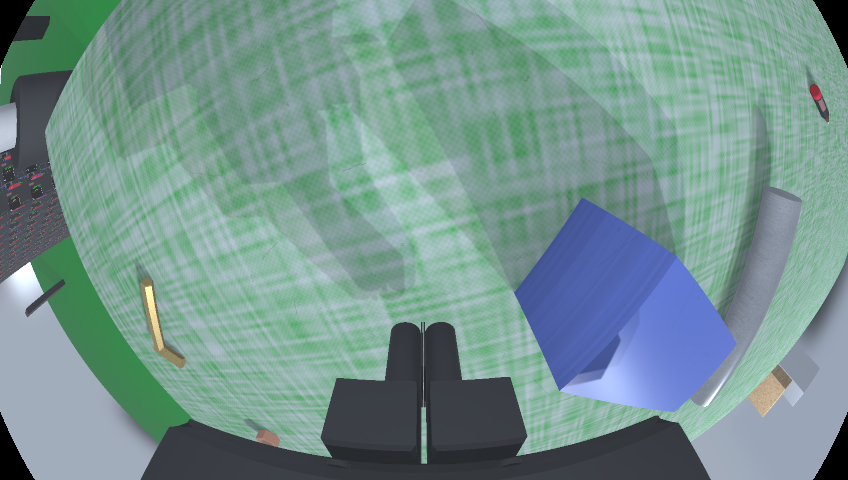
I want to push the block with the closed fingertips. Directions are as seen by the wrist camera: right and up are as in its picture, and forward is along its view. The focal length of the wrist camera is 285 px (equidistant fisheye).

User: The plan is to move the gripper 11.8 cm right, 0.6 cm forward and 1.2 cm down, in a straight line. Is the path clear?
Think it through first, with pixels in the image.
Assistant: Path of the gripper's tip: [423, 345] to [657, 338]
Height above the table: 1.5 cm to 1.5 cm
After 1.5 cm, a finger hits the block at [555, 378].
Answer: No.
